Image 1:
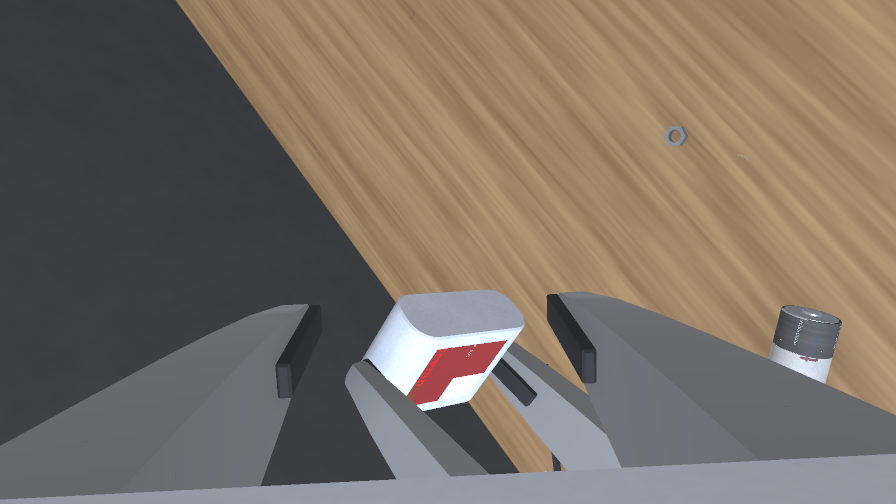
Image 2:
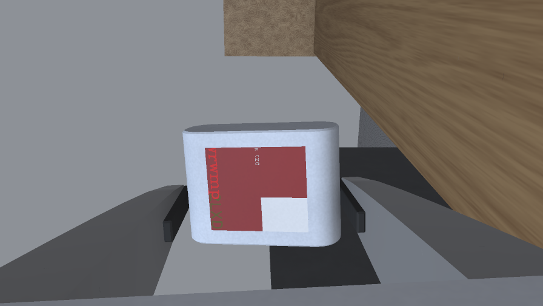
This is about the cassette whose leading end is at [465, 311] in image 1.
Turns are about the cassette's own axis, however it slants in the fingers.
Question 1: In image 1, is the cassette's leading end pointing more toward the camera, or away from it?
Toward

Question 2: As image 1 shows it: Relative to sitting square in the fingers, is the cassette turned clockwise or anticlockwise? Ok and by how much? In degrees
Clockwise, 12°
